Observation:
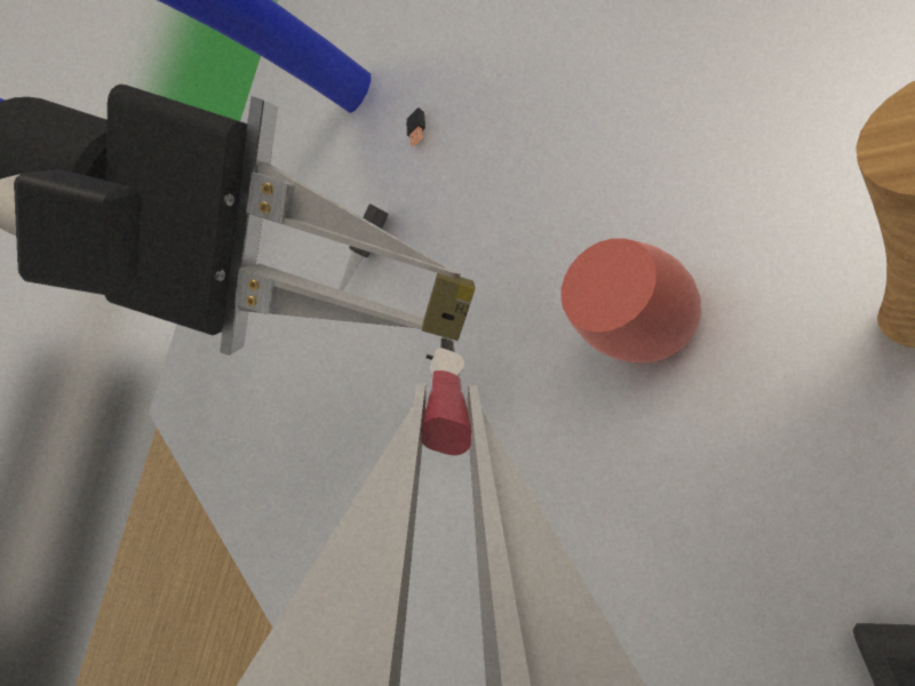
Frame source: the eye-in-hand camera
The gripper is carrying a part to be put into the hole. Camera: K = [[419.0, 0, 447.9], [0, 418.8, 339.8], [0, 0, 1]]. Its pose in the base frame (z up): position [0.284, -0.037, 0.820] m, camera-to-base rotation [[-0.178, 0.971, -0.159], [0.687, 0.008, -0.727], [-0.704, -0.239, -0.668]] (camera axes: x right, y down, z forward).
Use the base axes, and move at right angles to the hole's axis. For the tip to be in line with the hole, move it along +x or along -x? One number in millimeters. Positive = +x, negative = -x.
-1
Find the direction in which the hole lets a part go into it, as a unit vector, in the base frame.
[-0.48, -0.69, -0.54]
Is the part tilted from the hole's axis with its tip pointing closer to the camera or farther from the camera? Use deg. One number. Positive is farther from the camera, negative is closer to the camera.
-1
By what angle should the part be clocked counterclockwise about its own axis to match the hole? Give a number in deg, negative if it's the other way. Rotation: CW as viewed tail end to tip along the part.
3
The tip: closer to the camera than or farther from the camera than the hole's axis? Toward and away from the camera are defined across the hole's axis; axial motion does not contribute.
Farther
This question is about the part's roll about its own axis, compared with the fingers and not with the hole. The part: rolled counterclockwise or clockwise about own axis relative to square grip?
Clockwise
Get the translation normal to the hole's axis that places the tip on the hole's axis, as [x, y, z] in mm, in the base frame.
[-1.2, 0.5, 0.4]
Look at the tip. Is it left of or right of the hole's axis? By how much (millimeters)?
0 mm
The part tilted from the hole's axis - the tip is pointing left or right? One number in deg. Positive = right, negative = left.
0
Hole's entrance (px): (448,316)
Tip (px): (447,341)
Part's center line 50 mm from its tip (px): (446,407)
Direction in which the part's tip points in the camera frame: [0.00, -0.36, 0.93]
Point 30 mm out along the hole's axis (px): (448,340)
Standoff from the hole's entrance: 28 mm
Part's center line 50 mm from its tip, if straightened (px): (447,405)
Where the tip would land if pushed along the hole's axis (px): (447,319)
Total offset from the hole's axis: 1 mm
